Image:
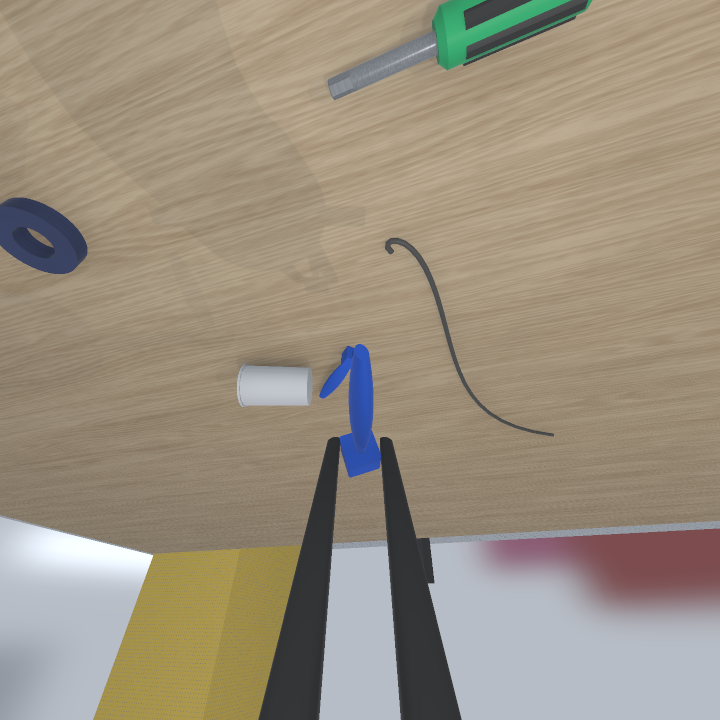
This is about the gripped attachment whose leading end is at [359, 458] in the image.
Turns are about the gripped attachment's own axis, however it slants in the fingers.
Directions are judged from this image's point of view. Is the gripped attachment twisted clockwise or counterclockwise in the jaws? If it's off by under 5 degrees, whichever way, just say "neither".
counterclockwise
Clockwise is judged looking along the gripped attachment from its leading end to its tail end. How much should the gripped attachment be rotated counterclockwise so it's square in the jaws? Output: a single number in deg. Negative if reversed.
+18
